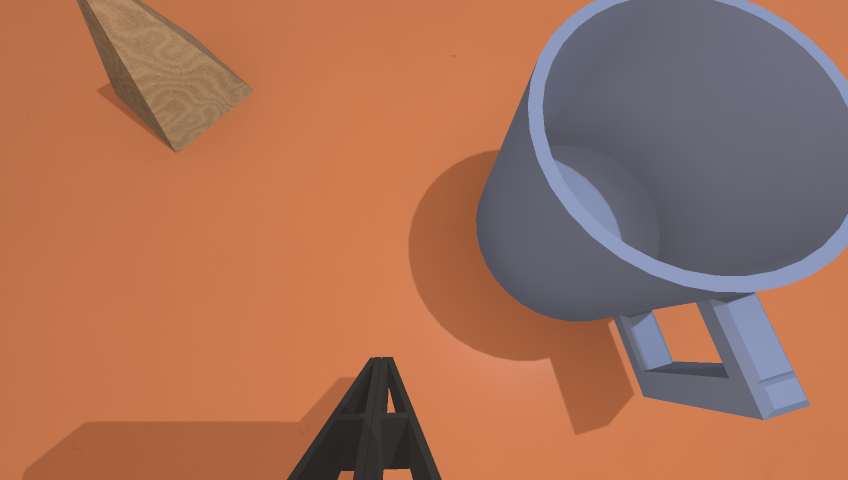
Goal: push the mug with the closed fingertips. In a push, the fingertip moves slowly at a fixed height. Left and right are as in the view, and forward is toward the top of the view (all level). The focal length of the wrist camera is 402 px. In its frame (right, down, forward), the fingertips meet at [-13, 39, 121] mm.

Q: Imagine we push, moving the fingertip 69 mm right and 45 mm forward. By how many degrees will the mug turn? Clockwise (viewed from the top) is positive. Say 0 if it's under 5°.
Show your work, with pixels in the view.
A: The push goes from [382, 370] to [591, 229].
In the view, it goes mostly right.
The center of mass is at [612, 212]. Projected to the push's height, it's at [617, 208].
The push's line passes through the center of mass.
Pushing right, through the center of mass, slides it with almost no turn.
Answer: 0

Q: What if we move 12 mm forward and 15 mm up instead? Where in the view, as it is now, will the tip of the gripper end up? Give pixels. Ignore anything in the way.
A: [379, 326]

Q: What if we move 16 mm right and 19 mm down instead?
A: [431, 367]

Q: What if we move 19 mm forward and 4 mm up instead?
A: [382, 306]

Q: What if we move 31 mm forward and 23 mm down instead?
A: [389, 282]
